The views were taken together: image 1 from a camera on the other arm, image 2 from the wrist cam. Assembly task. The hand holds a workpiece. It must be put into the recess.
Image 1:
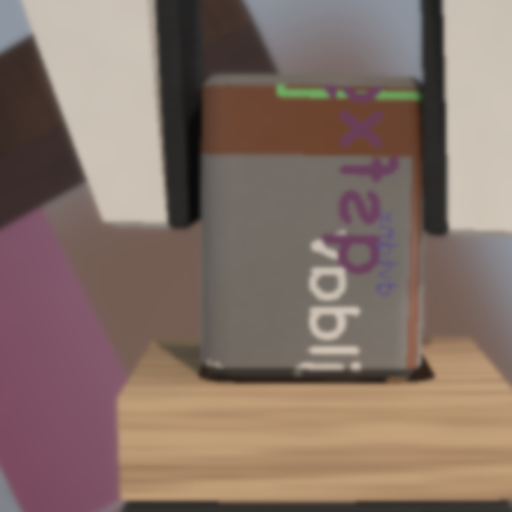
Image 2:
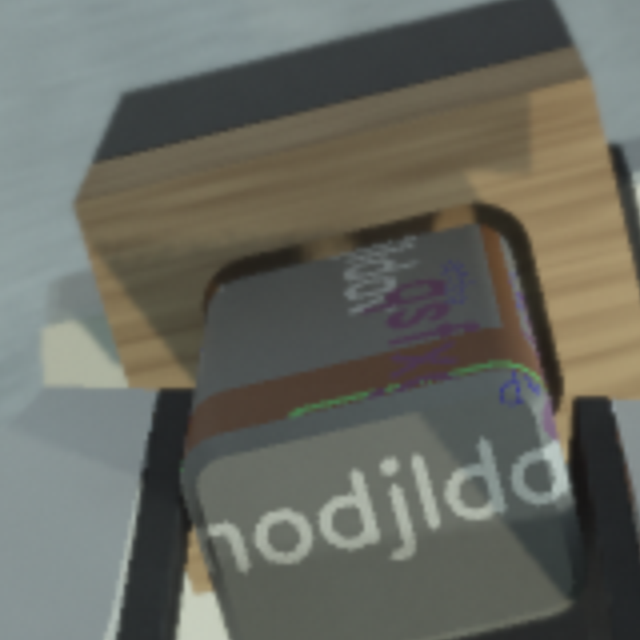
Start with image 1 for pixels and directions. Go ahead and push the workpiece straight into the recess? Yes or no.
Yes. It's lined up and straight, so push it straight in.

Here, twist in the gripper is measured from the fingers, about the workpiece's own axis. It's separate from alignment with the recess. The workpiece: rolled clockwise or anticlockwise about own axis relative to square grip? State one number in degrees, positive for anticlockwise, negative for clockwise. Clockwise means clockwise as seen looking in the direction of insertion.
+15.6

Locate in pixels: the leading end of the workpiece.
(310,362)

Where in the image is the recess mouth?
(315,364)

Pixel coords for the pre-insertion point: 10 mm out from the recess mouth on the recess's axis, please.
(316,259)

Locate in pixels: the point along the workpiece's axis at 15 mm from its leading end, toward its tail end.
(312,203)

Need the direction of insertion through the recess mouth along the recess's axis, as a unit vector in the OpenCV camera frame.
[0.00, 0.98, 0.21]

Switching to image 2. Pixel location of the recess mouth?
(384,349)

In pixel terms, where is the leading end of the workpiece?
(377,354)

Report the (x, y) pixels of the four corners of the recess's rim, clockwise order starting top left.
(189,269), (518,190), (574,425), (257,498)

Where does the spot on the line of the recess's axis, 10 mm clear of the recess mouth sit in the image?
(386,409)

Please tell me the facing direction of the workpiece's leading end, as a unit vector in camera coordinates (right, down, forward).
[0.00, -0.26, 0.97]

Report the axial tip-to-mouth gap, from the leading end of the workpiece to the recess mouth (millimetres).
0.3

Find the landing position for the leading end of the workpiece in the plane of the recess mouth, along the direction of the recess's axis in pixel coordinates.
(377,352)

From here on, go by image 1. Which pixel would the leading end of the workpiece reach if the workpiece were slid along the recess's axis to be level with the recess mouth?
(310,364)
